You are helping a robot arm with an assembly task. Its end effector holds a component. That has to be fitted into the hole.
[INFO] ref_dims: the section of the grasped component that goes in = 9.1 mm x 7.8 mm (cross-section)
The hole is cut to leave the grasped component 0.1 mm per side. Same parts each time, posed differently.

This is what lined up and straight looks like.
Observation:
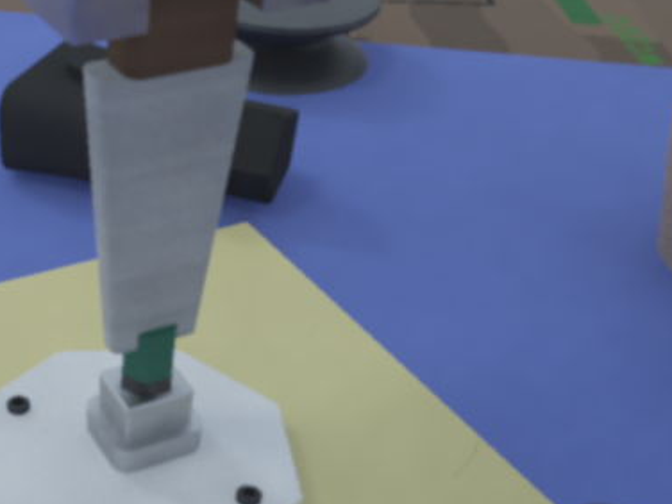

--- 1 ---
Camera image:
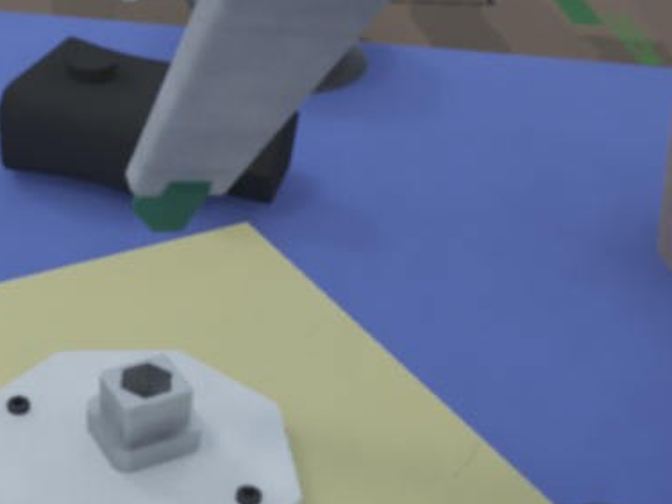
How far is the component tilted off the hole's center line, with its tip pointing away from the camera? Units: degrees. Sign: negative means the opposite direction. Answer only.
21
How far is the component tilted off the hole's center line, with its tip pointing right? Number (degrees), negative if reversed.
-20
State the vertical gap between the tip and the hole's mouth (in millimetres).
28.8
